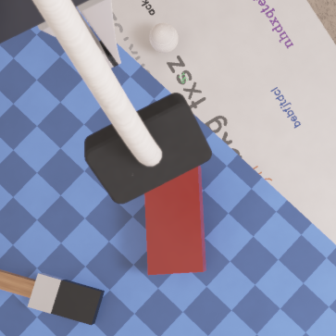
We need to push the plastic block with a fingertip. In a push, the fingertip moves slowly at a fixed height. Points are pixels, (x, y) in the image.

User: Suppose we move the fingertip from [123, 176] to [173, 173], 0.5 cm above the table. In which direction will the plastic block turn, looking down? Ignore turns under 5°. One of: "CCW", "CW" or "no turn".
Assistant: CW
